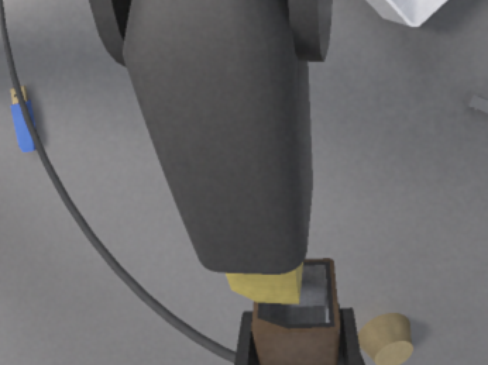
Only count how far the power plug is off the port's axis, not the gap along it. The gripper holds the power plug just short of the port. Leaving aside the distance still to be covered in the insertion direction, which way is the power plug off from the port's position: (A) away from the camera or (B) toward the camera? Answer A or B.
B

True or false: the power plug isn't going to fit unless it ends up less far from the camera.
False

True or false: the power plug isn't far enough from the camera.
True

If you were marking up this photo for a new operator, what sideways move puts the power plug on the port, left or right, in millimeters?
Right, 3.9 mm

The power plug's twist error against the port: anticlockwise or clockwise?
The twist error is clockwise.

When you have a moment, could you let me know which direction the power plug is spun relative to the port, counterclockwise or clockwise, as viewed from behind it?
Clockwise

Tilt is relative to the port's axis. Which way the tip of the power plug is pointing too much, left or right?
It points too much to the right.

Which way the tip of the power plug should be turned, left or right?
It should be turned to the left.

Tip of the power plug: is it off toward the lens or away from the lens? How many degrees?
Away from the lens, 9°

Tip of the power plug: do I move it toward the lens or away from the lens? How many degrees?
Toward the lens, 9°

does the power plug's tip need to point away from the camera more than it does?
no
